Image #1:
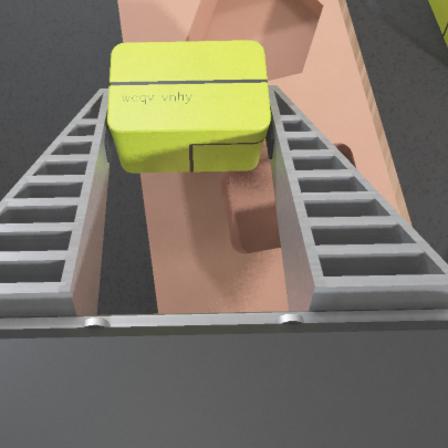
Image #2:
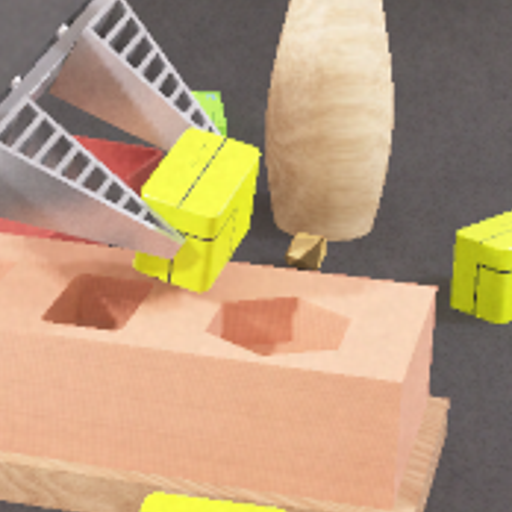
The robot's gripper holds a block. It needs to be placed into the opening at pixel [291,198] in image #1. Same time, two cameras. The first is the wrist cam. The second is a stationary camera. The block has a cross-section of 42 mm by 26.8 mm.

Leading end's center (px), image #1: x=189, y=131
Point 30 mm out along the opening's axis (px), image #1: x=279, y=187
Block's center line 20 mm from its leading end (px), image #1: x=188, y=103
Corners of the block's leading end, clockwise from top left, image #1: x=124, y=94, x=252, y=92, x=259, y=170, x=120, y=173
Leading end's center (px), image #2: x=192, y=246
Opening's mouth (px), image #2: x=98, y=301
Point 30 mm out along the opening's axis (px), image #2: x=99, y=215
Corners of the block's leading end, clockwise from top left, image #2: x=179, y=199, x=251, y=224, x=205, y=295, x=130, y=269
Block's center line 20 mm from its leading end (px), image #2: x=198, y=199
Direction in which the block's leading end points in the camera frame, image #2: [-0.09, 0.77, 0.63]
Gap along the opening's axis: 13.0 mm
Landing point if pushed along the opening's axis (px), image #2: x=190, y=282
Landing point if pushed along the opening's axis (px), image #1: x=199, y=139
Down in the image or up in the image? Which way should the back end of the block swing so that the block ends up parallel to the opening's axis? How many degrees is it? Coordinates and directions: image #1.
11 degrees down
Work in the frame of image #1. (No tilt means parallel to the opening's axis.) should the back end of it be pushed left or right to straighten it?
left
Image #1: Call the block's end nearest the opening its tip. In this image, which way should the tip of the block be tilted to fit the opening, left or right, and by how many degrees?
Right, 15 degrees
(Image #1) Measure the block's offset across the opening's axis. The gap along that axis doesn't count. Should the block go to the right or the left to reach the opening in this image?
The right
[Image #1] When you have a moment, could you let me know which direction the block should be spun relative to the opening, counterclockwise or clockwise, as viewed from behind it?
Counterclockwise
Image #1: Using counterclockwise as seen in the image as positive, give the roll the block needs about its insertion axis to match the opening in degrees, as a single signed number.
7
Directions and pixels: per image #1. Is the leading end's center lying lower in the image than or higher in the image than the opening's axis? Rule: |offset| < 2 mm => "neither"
Higher
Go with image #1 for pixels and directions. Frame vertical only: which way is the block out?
Toward the top
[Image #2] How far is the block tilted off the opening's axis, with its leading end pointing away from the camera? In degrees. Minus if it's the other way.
18
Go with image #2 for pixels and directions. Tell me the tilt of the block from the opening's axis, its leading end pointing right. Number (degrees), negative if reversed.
-4
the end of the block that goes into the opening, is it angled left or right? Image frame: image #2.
left
